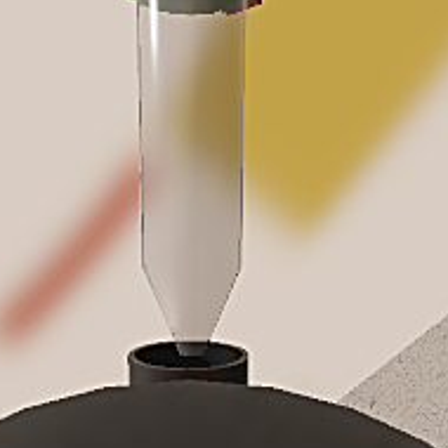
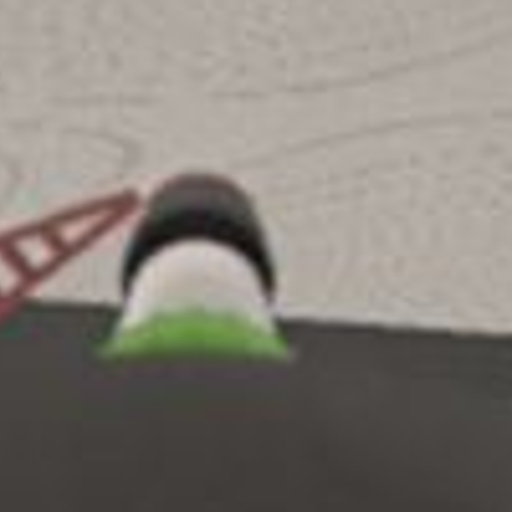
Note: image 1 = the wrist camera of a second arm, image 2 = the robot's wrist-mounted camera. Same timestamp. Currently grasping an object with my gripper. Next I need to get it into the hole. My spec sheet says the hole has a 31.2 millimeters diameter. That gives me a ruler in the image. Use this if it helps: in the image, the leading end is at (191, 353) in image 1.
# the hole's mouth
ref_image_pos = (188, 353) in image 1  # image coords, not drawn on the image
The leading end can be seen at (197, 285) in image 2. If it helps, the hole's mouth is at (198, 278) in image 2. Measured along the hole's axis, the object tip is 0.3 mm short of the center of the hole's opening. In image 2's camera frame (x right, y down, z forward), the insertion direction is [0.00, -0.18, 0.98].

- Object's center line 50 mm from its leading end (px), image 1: (191, 171)
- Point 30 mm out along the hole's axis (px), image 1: (188, 248)
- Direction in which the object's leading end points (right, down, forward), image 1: [0.00, 0.98, 0.20]
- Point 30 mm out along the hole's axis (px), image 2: (197, 310)
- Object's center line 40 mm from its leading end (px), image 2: (196, 329)
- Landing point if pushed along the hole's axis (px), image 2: (197, 284)
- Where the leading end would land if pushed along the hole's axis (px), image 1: (191, 354)
